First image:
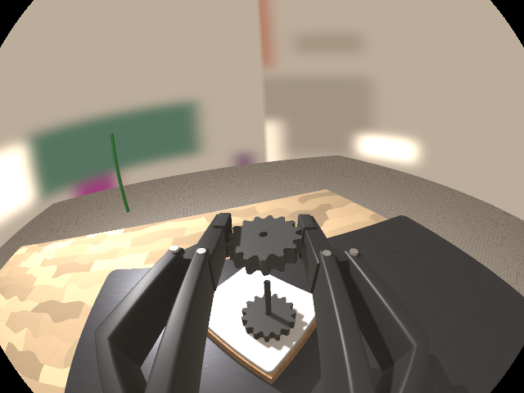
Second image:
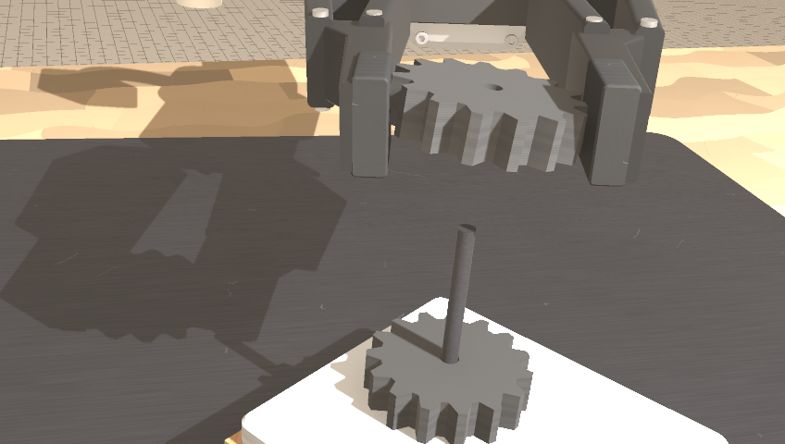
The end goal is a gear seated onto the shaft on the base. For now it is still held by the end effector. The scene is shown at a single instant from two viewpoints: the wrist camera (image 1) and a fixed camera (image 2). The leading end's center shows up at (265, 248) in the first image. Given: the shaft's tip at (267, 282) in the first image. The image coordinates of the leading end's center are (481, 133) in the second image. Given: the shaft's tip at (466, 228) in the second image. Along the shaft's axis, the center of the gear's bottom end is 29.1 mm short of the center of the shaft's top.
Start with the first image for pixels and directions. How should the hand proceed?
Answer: Swing the gear's upper end 4° to the right and 2° away from the viewer, pivoting on its leading end. Shift the gear 3.9 mm toward the viewer. Then guide it straight on.
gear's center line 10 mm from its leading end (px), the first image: (263, 237)
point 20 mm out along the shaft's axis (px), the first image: (266, 262)
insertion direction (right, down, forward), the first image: [0.05, 0.93, 0.36]
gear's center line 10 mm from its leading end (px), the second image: (489, 95)
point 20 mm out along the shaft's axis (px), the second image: (476, 160)
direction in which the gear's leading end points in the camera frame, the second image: [-0.15, 0.89, 0.42]
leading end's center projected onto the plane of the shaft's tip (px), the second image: (467, 235)
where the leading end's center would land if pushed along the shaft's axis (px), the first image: (267, 278)
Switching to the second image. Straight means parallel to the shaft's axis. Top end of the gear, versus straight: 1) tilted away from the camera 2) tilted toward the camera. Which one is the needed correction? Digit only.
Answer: 2
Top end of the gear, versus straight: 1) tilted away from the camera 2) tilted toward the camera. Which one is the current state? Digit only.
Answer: 1
